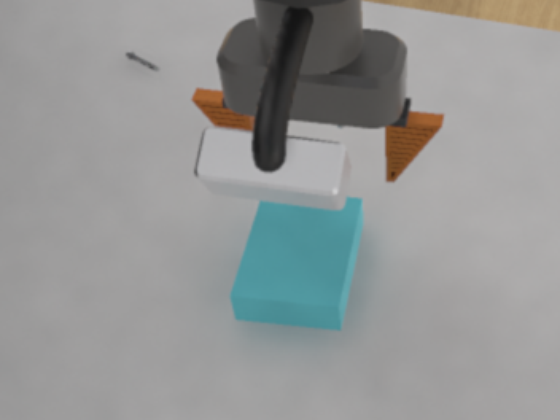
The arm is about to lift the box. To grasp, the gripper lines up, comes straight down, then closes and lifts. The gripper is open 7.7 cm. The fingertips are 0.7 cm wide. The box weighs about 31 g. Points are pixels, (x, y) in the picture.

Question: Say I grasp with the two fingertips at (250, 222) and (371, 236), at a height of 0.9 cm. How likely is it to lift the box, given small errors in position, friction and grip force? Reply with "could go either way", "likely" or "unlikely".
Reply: likely
